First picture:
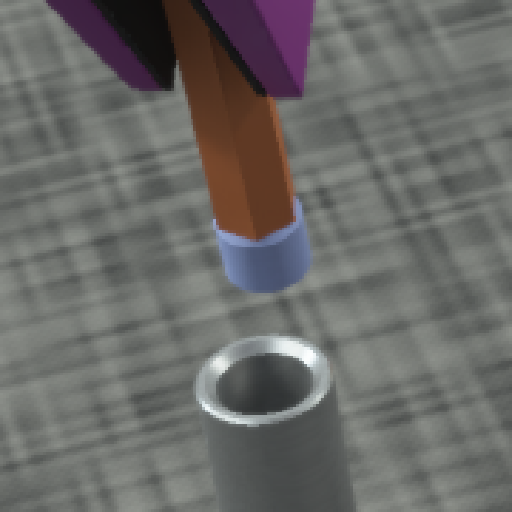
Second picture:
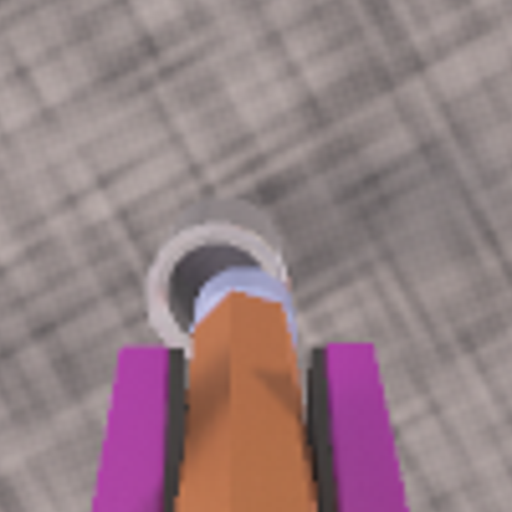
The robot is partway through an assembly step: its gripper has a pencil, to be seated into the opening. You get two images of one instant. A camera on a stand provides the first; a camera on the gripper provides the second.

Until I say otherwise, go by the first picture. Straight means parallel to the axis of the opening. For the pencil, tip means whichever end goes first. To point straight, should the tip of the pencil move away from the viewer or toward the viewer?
toward
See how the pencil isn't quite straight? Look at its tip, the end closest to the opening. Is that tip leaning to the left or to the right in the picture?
Right
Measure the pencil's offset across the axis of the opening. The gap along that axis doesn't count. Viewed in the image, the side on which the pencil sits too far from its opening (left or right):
Right
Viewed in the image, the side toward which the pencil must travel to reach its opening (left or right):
Left
